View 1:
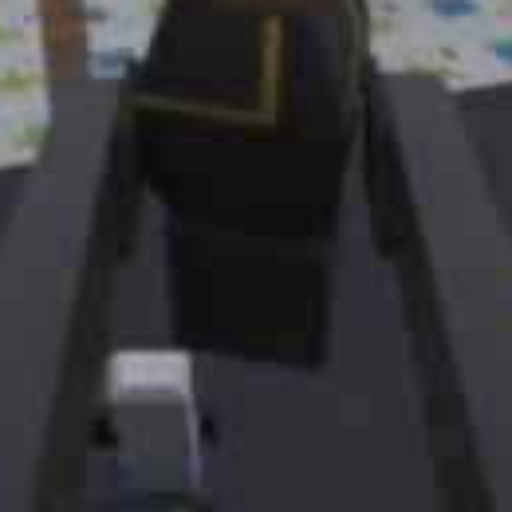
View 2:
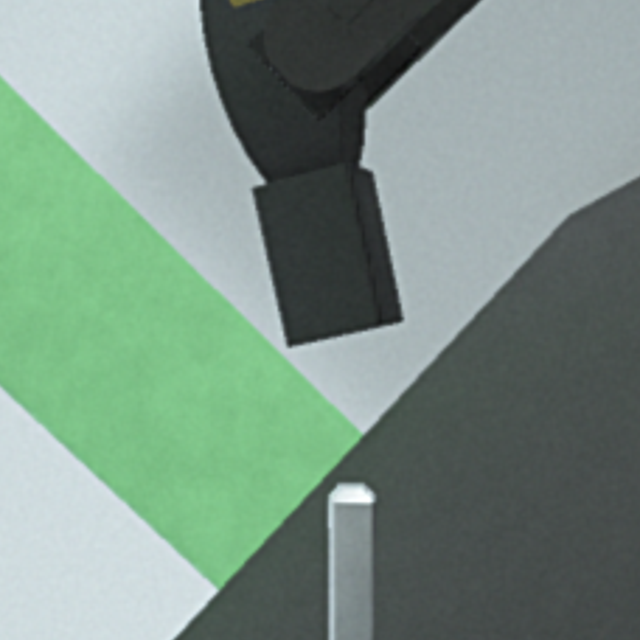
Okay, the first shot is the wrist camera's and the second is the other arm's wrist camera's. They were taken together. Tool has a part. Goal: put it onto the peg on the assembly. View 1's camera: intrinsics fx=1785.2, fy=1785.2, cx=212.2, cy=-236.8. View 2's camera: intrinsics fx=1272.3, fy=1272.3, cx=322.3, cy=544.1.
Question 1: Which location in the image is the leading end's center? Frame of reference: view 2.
[347, 334]

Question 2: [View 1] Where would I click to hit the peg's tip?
[148, 373]

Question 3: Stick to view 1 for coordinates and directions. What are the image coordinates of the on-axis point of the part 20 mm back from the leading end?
[256, 181]

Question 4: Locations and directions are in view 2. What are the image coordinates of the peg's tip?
[352, 486]

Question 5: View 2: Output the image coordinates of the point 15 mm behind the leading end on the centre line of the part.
[320, 208]

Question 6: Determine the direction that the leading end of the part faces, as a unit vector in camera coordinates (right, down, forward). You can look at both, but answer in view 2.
[0.22, 0.96, 0.16]

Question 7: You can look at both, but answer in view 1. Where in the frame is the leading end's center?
[258, 307]

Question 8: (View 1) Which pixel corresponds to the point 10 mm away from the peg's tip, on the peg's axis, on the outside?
[143, 339]

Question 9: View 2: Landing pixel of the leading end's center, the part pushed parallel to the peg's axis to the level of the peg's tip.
[347, 475]

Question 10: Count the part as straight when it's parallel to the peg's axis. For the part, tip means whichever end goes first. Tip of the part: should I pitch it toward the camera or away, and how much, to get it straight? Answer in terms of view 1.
Away, 12°

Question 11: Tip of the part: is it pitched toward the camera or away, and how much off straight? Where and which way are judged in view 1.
Toward, 12°

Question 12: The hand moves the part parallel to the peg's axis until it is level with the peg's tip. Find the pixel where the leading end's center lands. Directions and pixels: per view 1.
[259, 366]

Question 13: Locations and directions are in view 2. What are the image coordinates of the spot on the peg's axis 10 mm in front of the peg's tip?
[352, 397]

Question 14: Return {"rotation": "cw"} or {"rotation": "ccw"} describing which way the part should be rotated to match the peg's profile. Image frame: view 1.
{"rotation": "ccw"}

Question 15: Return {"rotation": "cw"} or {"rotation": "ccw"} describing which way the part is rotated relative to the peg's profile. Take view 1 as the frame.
{"rotation": "cw"}

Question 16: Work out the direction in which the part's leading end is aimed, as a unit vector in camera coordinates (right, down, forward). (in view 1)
[0.03, 0.76, 0.65]

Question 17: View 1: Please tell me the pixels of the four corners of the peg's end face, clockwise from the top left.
[118, 356], [179, 356], [179, 389], [117, 390]

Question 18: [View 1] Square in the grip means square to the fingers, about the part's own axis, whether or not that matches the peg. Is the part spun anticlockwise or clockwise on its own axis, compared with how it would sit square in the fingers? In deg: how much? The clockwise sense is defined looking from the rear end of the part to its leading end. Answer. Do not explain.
13° clockwise

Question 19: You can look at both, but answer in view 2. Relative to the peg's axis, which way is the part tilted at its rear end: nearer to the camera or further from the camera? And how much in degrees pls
0°
